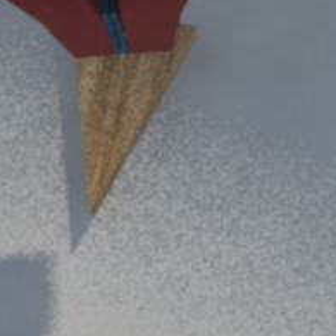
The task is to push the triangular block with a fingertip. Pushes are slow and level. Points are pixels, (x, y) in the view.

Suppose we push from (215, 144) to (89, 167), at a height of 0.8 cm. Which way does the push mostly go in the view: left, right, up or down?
left

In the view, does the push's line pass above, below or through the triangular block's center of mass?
Below it

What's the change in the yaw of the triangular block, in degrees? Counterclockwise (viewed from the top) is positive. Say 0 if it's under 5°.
-35
